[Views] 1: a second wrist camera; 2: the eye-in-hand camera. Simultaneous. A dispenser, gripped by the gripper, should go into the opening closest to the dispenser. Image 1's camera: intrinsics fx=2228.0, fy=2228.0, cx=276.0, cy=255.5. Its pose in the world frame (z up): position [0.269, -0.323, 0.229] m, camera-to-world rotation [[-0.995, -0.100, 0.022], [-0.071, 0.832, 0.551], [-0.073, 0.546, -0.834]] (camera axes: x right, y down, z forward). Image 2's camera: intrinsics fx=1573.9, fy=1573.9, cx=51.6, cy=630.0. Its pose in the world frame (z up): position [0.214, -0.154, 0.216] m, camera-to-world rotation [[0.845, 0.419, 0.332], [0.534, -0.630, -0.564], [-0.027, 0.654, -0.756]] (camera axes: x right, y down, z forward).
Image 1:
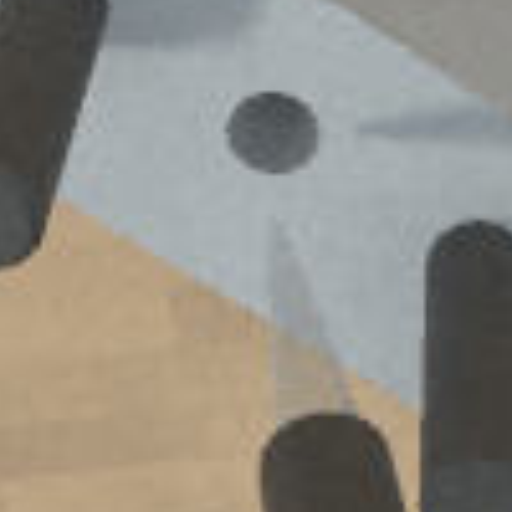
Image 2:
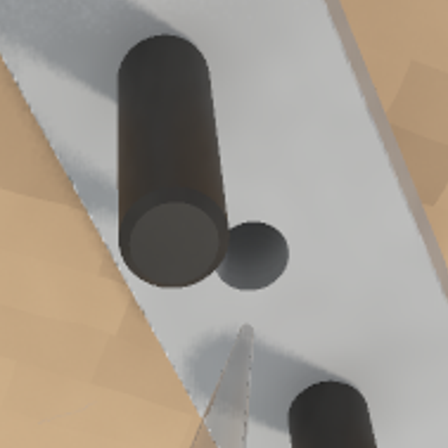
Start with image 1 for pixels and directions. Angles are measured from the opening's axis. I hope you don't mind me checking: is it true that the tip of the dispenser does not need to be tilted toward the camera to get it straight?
No

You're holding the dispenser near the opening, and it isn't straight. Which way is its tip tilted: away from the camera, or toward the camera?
away

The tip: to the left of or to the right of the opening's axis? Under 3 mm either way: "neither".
neither

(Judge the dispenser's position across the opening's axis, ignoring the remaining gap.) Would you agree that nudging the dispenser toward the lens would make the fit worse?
Yes

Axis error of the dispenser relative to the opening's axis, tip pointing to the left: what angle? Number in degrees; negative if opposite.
+9
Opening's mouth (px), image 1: [273, 133]
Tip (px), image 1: [275, 225]
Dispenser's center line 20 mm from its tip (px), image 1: [300, 346]
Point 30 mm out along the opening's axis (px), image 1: [246, 315]
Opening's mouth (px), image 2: [251, 256]
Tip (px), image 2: [247, 329]
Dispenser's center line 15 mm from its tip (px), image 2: [230, 400]
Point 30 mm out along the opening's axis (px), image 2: [271, 396]
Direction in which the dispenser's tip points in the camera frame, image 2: [0.21, -0.62, 0.76]
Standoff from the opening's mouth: 16.9 mm
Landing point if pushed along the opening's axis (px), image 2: [237, 255]
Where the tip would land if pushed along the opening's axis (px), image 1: [288, 128]
